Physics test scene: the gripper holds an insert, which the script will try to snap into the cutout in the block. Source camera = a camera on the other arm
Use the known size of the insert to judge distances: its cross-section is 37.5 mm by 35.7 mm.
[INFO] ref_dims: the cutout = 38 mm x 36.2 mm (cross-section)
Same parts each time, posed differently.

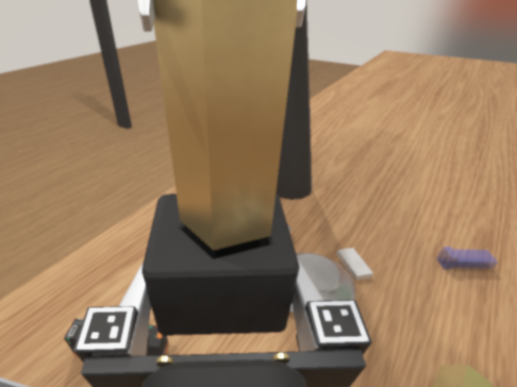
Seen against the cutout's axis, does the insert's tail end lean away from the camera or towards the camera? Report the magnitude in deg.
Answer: 0.0 degrees

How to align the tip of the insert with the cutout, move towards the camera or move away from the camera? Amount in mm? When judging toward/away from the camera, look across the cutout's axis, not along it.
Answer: 0.0 mm

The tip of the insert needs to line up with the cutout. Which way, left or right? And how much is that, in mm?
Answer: 0.0 mm
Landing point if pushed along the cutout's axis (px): (228, 226)

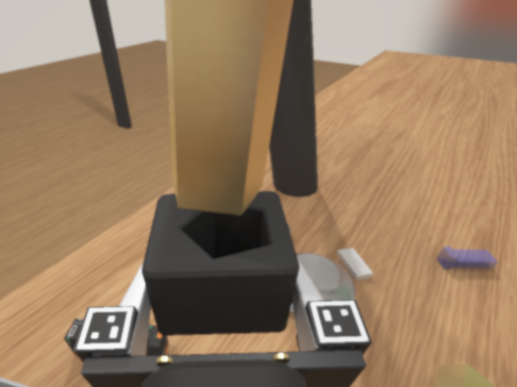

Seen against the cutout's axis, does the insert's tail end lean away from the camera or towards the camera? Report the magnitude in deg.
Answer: Away, 1.9 degrees

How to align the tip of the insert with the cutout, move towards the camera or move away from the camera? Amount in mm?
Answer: Towards, 5.1 mm

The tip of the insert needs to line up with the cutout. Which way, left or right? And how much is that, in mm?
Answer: Right, 5.1 mm
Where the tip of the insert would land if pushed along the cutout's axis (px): (215, 219)

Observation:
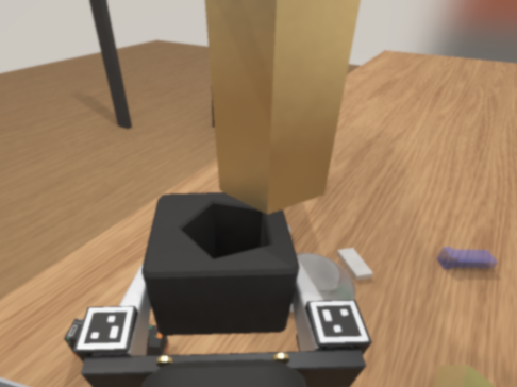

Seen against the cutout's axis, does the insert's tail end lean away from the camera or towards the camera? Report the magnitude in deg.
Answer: Away, 0.3 degrees

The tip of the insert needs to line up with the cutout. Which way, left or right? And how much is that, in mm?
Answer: Left, 16.4 mm
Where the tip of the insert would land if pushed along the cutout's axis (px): (267, 225)

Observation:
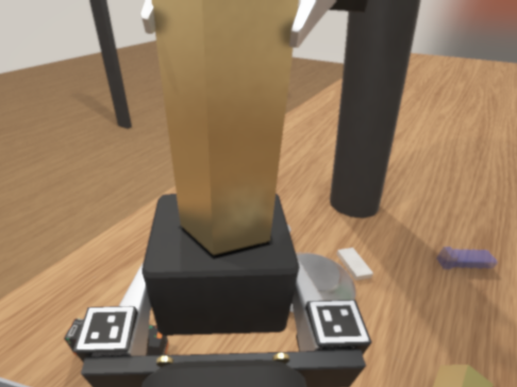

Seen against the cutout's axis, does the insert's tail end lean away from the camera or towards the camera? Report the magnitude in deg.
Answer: 0.0 degrees

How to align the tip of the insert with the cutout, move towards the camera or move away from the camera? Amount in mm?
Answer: Away, 0.1 mm

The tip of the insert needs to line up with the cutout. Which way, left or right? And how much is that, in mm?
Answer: Right, 0.1 mm
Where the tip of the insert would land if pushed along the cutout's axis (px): (227, 226)

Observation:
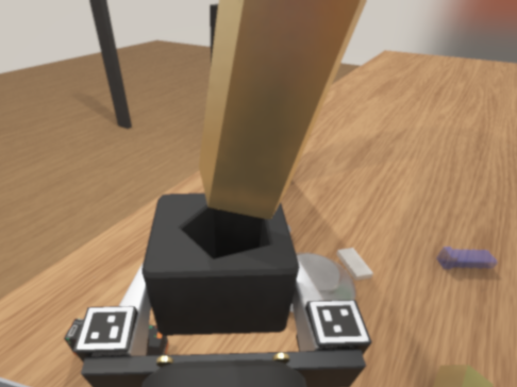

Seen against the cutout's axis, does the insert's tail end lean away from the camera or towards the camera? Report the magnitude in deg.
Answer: Towards, 8.4 degrees

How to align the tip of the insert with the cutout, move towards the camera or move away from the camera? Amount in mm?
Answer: Towards, 4.5 mm

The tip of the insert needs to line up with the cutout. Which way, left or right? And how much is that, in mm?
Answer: Left, 5.6 mm
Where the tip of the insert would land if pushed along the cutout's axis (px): (241, 219)

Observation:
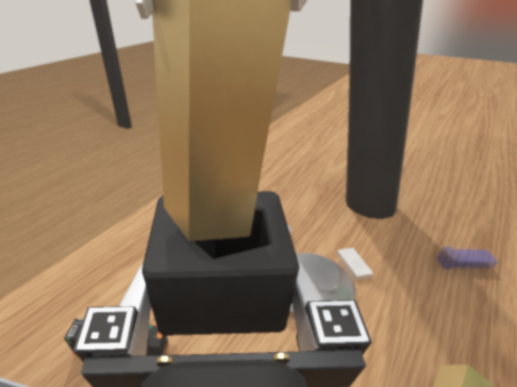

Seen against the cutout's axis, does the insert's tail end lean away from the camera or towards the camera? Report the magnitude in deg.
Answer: Towards, 0.3 degrees

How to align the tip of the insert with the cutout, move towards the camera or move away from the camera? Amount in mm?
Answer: Towards, 0.4 mm

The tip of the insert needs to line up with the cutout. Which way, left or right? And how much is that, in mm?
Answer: Right, 6.7 mm
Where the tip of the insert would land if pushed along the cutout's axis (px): (212, 225)

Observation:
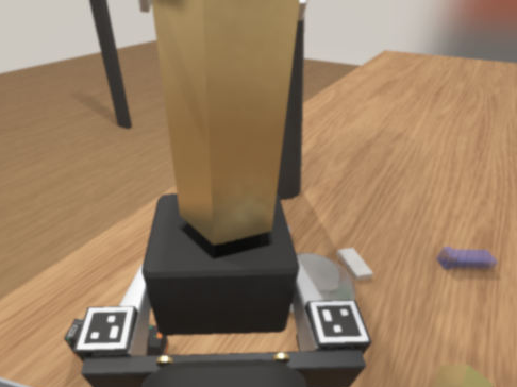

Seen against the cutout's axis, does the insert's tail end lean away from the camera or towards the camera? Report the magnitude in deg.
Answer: Towards, 0.3 degrees

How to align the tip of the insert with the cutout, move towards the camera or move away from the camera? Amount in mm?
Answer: 0.0 mm

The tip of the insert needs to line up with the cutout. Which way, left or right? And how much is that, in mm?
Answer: Left, 0.2 mm
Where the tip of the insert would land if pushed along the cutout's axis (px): (228, 225)

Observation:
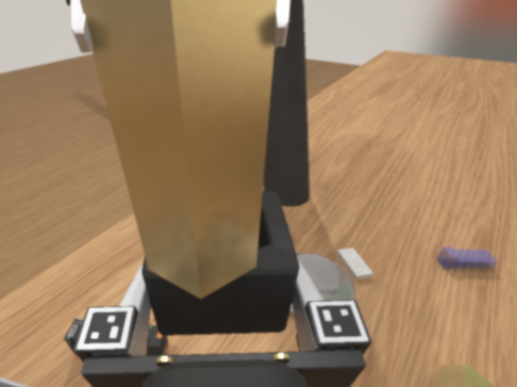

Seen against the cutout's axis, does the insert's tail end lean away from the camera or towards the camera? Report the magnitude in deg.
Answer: 0.0 degrees

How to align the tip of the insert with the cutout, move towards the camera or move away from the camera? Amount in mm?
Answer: Away, 21.2 mm

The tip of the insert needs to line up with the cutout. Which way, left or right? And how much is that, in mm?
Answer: Right, 10.3 mm
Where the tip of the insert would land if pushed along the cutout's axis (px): (203, 262)
